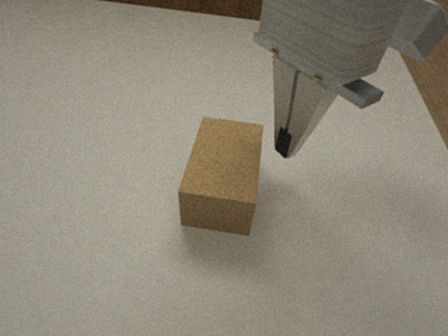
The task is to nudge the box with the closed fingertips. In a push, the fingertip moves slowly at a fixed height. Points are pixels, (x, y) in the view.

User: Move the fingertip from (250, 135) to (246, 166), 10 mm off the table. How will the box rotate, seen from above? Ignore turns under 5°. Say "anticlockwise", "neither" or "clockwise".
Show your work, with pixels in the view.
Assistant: In the view, it goes mostly down.
The center of mass is at (224, 172). Projected to the push's height, it's at (223, 179).
The push's line passes right of the center of mass.
Pushing down, right of the center of mass, turns it clockwise.
Answer: clockwise
